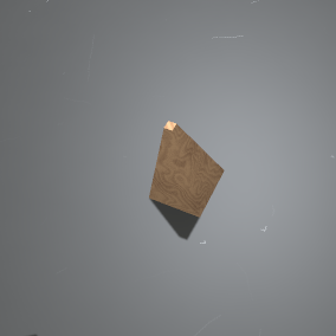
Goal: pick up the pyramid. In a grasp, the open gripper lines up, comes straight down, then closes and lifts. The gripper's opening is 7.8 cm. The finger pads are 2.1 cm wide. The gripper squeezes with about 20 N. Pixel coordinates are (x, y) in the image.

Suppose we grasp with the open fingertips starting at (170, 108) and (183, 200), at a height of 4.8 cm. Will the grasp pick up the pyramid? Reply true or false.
true
